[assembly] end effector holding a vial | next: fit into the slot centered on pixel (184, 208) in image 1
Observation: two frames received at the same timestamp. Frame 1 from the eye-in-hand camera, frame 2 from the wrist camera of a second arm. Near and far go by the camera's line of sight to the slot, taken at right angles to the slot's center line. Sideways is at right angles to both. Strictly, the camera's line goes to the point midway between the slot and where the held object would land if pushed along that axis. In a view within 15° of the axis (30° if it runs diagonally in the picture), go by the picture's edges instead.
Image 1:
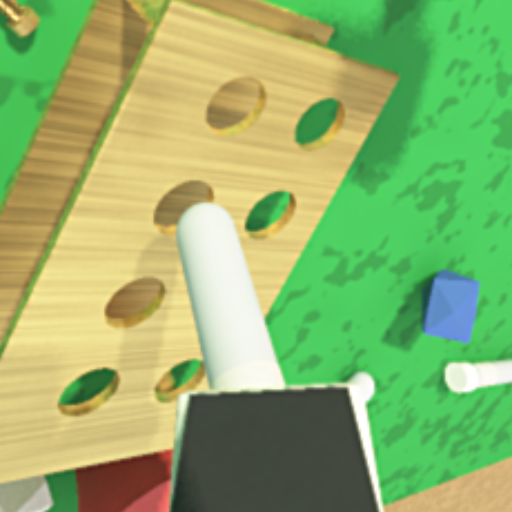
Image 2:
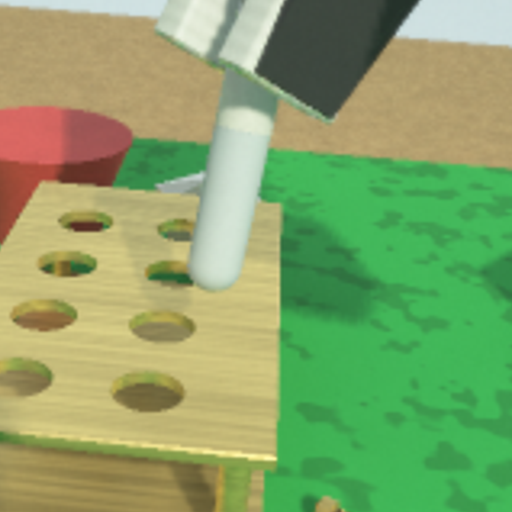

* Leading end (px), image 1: (199, 209)
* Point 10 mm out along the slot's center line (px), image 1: (210, 248)
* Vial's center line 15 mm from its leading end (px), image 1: (224, 304)
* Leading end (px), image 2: (209, 290)
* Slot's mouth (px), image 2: (162, 326)
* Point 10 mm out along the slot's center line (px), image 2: (165, 273)
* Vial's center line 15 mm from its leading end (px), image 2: (229, 195)
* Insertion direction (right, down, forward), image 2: [-0.06, 0.83, 0.56]
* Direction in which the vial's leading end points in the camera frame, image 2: [-0.19, 0.92, 0.34]
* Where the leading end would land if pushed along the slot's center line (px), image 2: (203, 355)
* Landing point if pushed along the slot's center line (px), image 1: (167, 162)

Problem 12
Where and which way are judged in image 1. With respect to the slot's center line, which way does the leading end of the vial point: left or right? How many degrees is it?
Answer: 15° right

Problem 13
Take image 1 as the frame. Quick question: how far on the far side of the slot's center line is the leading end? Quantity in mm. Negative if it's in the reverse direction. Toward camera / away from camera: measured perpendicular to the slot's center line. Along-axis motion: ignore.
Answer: -11.2

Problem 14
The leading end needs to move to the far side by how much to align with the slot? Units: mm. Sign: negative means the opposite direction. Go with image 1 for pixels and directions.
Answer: 11.2

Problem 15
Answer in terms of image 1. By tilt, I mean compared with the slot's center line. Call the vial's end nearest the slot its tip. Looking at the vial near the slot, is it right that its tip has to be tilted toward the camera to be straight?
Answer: No

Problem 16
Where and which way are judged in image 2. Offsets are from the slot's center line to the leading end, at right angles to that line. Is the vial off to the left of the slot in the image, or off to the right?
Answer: It's off to the right.

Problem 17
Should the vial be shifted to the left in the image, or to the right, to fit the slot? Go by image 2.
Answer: It should be shifted to the left.
